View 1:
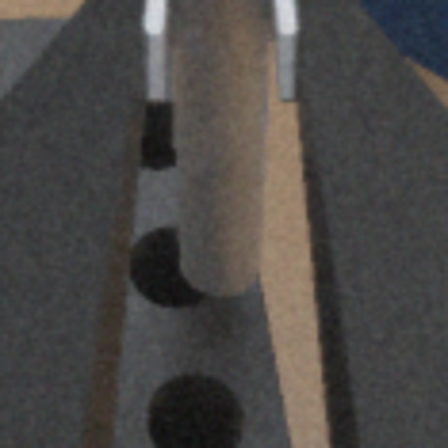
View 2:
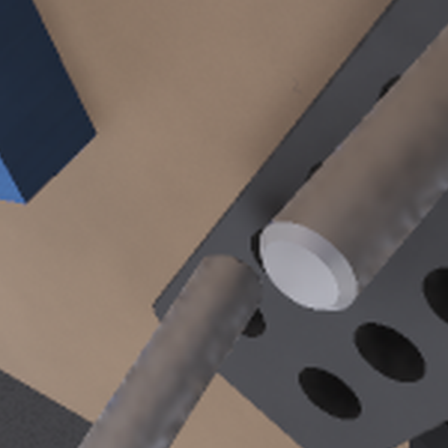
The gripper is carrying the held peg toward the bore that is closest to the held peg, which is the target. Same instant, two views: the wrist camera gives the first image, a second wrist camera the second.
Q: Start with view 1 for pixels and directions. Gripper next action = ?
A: Swing the held peg's back end 7° right and 4° away from the camera, pivoting on its tip. Move the held peg 5.6 mm left and 3.9 mm away from the camera. Then push it straight in.
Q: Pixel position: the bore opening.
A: (173,266)
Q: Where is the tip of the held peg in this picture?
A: (220,262)
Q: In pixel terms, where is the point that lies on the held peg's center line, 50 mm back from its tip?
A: (220,21)
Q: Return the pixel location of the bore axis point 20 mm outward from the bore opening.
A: (192,181)
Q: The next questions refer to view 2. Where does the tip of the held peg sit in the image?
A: (235,274)
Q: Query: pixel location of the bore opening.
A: (284,260)
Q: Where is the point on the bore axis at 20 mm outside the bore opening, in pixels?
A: (201,353)
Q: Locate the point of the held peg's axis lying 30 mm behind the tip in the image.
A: (126,443)
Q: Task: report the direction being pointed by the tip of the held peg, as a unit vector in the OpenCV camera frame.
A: [0.53, -0.78, 0.33]
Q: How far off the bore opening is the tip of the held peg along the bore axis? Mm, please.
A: 10.4 mm
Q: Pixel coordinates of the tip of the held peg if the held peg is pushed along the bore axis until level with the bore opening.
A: (278,226)
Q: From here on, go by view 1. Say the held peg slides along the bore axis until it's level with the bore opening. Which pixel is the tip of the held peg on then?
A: (209,304)
